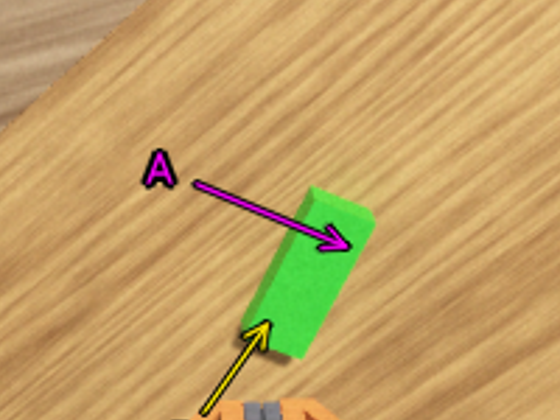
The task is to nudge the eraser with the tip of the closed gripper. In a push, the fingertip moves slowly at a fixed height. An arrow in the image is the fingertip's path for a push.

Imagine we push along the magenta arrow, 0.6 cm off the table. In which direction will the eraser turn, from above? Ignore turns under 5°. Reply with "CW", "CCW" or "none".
CW
